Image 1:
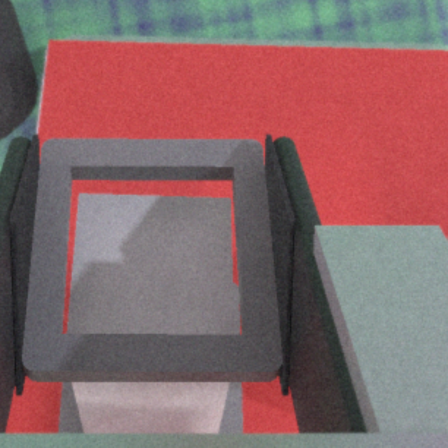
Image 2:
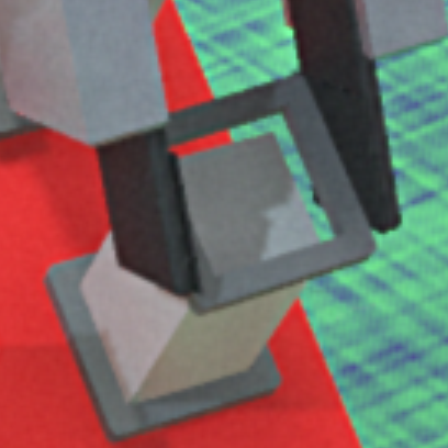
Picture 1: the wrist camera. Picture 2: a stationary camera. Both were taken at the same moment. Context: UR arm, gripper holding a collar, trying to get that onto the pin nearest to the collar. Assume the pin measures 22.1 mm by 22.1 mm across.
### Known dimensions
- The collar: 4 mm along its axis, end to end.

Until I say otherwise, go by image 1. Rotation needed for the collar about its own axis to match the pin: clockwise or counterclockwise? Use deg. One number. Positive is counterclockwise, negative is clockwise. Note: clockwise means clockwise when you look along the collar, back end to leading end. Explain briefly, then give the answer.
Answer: Across its leading end, its midline runs from [35, 257] to [269, 258]
Matched to the pin, that would run from [35, 254] to [269, 262]
So it's rolled about 2° counterclockwise
=> -2
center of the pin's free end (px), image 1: [152, 272]
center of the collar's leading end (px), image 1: [152, 258]
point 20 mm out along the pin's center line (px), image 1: [152, 212]
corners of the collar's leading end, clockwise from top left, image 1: [44, 152], [259, 153], [280, 383], [23, 382]
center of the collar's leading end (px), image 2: [244, 198]
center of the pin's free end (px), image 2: [236, 210]
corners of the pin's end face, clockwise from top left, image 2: [146, 165], [273, 131], [326, 255], [198, 291]
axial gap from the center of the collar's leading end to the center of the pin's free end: 4.8 mm
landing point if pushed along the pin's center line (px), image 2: [237, 211]
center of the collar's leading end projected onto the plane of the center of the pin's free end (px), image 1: [152, 271]
